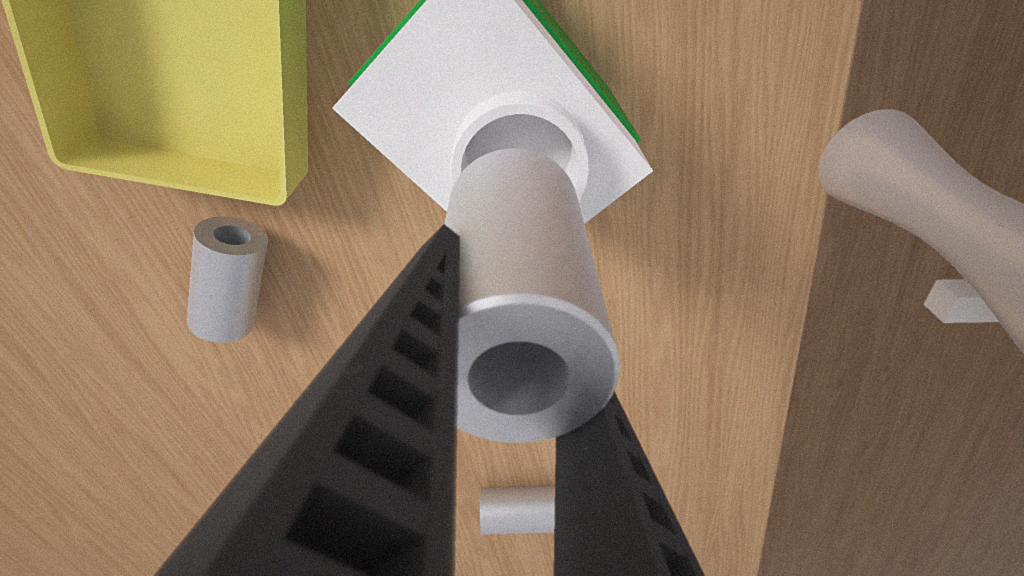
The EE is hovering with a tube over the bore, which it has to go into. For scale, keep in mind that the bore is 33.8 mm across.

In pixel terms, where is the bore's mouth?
[519, 173]

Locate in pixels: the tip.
[513, 211]

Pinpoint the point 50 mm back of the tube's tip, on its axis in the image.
[517, 339]

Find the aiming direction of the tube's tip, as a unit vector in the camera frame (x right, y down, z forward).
[-0.01, -0.57, 0.82]

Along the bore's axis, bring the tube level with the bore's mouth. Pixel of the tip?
[512, 177]

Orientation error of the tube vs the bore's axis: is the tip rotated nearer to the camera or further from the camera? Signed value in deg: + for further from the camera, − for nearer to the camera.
0

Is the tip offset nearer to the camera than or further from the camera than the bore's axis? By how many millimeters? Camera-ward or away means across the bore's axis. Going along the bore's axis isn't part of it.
further, 1.1 mm

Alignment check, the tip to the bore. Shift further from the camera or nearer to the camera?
nearer
